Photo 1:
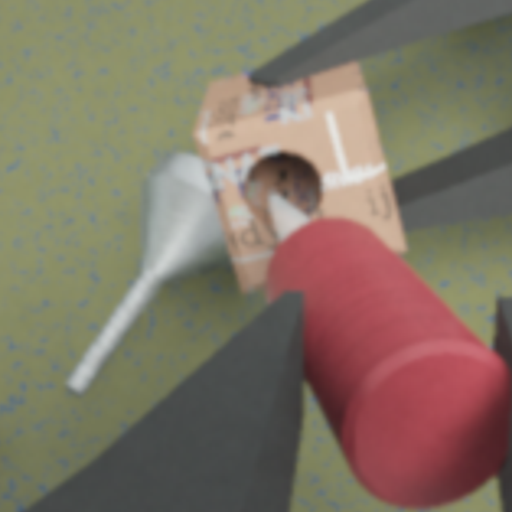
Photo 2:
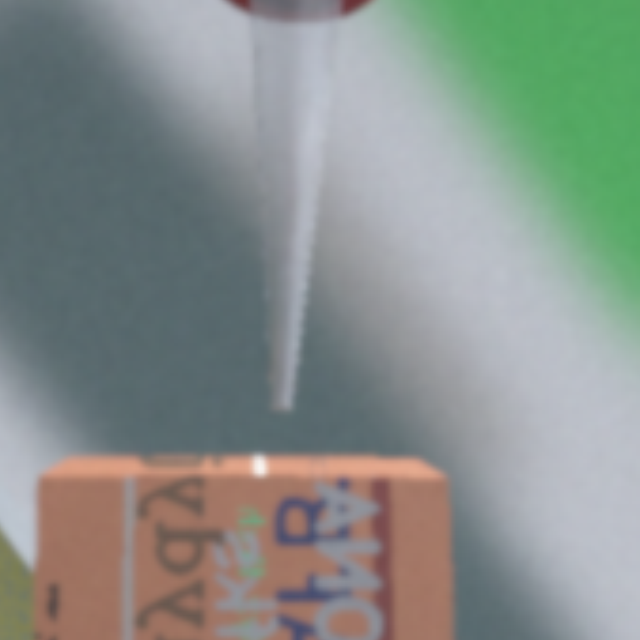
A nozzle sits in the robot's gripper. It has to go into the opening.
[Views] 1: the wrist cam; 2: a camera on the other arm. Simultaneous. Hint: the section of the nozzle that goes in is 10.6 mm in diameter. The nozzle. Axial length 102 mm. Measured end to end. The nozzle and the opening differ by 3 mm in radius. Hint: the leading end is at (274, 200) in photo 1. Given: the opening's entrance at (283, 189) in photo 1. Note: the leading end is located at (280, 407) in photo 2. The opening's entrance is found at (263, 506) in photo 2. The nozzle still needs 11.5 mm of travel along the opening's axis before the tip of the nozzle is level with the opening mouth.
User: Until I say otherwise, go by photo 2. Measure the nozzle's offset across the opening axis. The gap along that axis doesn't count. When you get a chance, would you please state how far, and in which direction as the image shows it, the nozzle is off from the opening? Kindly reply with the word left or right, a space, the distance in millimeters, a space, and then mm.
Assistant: right 2 mm
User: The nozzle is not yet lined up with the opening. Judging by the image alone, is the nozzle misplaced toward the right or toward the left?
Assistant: Toward the right
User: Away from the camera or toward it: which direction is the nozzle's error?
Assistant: Away from the camera.
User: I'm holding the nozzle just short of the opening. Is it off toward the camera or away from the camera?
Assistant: It's off away from the camera.
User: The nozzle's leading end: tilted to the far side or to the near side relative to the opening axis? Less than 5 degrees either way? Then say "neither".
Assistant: far side
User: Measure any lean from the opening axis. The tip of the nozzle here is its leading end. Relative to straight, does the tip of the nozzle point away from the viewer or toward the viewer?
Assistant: away
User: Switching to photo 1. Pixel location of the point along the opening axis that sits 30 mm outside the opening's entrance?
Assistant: (282, 242)
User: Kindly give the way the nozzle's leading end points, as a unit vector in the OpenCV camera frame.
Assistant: [-0.24, -0.29, 0.93]
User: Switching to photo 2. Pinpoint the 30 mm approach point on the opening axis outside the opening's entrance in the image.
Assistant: (261, 249)
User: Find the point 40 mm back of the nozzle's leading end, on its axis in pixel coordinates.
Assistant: (293, 69)
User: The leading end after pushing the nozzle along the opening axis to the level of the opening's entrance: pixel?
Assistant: (281, 509)
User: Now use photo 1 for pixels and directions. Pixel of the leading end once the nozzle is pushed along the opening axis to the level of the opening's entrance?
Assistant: (274, 182)
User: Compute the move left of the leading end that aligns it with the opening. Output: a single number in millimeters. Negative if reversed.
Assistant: -2
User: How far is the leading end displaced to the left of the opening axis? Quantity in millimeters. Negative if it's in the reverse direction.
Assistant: 2
